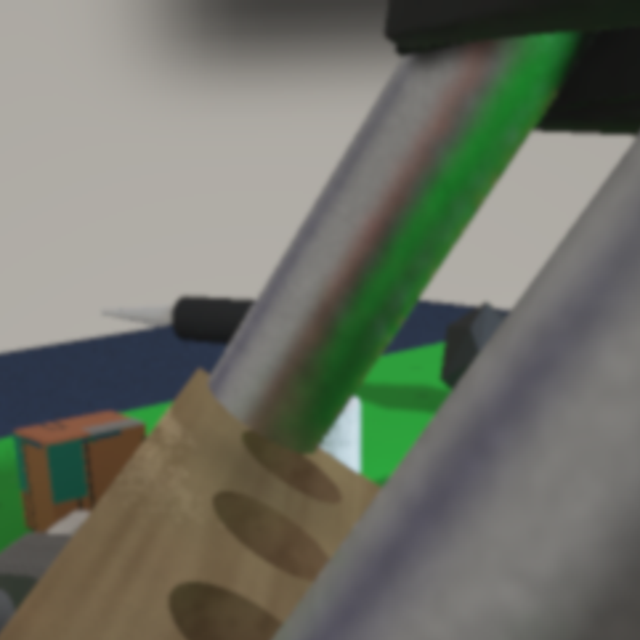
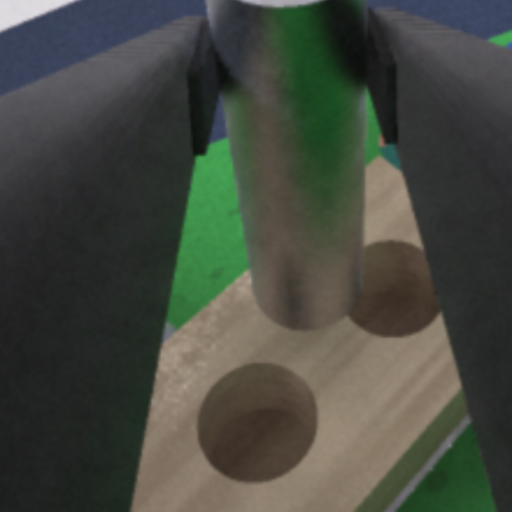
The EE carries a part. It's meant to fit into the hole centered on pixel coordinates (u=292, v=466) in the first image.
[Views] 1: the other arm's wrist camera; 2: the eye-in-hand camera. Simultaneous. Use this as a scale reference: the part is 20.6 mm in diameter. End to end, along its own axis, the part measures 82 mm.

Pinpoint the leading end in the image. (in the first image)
[263, 414]

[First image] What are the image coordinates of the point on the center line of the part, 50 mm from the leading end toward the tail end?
[451, 119]

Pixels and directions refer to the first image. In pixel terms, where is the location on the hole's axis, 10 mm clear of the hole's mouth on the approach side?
[324, 419]

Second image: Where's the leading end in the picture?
[307, 278]

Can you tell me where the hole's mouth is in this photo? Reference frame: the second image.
[392, 287]

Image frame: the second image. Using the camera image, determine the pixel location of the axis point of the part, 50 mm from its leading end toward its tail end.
[295, 109]

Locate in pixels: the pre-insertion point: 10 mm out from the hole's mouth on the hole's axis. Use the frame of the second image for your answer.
[394, 260]

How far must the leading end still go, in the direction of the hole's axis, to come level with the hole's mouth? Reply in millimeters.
8.4 mm

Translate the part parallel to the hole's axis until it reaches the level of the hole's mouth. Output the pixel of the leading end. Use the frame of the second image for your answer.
[308, 300]

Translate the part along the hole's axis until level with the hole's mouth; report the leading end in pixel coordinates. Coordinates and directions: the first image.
[236, 457]

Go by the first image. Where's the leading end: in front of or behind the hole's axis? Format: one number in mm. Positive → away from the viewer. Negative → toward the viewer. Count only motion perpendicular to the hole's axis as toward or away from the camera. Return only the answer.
-13.8

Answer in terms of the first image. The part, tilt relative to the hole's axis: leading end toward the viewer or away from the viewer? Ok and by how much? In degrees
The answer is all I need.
Away, 1 degree

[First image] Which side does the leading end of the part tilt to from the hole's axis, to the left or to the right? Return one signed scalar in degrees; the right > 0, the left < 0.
0

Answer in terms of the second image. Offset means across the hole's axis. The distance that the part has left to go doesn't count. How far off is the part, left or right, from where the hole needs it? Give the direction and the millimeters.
16.0 mm left

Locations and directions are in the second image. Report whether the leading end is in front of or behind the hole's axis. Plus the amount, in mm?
In front, 3.2 mm

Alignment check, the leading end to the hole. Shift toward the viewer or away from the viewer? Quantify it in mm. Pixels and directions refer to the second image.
Away, 3.2 mm
